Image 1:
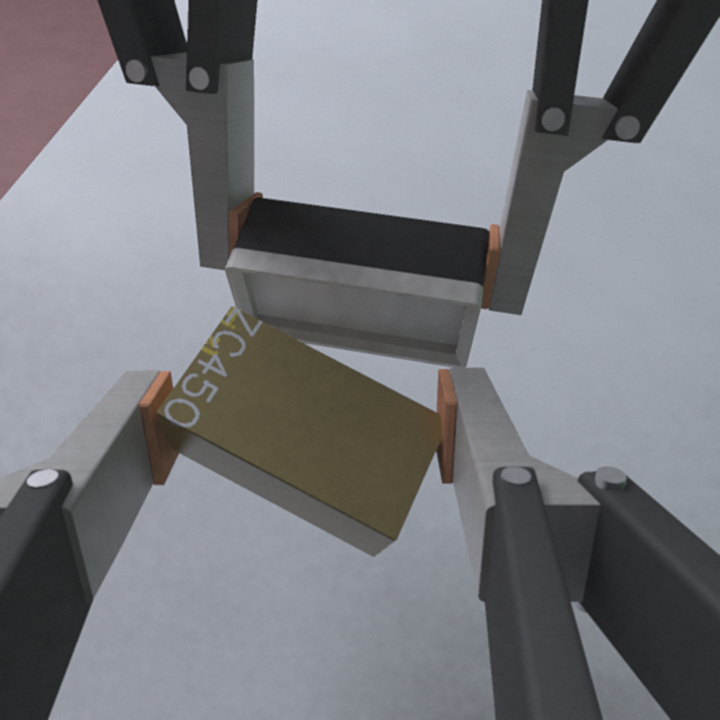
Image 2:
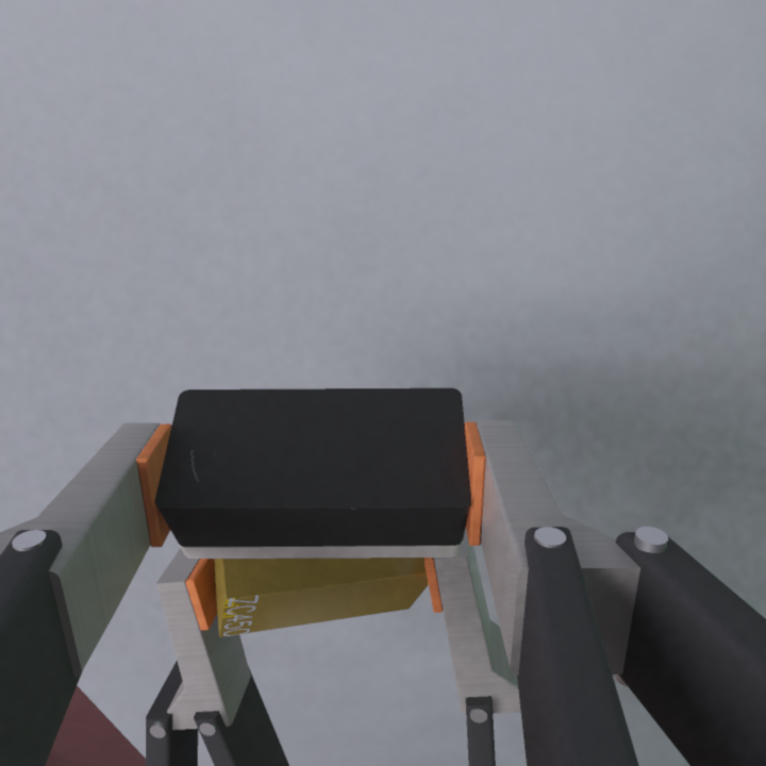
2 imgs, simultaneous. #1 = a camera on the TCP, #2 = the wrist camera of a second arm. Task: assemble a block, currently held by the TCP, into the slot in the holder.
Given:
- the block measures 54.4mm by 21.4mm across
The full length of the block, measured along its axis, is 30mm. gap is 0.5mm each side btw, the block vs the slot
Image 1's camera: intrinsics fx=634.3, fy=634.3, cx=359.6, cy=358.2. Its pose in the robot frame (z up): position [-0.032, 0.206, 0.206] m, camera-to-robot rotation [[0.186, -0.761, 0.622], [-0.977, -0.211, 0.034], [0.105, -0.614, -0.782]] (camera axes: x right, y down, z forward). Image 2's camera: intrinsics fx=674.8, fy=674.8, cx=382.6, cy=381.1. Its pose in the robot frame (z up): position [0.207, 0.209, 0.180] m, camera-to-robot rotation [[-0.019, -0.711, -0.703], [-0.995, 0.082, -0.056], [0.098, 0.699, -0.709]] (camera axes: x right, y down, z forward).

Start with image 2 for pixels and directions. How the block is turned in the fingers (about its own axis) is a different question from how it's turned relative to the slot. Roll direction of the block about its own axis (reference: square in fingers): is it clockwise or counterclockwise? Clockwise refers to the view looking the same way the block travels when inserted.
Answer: Clockwise
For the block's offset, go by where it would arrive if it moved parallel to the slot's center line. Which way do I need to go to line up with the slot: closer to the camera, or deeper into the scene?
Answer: Deeper into the scene.
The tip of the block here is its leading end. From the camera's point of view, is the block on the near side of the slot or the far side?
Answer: The near side.
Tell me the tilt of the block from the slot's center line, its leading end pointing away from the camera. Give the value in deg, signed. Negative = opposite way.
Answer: -3
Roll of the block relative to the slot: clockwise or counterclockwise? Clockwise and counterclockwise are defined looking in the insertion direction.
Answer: Clockwise
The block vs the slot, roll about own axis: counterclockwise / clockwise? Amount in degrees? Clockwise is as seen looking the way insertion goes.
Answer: 12 deg clockwise
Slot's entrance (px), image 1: (351, 320)
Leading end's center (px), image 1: (333, 380)
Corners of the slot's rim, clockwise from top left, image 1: (239, 276), (465, 311), (454, 361), (253, 328)
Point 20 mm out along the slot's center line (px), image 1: (333, 387)
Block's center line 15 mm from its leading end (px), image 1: (303, 433)
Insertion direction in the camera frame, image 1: [0.20, -0.84, 0.51]
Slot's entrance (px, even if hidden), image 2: (325, 499)
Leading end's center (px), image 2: (330, 545)
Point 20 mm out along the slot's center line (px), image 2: (330, 535)
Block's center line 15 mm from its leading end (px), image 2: (320, 567)
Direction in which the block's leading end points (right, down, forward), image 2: [0.23, -0.59, -0.77]
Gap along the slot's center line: 19.6 mm
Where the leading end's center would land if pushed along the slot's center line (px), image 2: (324, 509)
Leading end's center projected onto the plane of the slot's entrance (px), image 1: (350, 314)
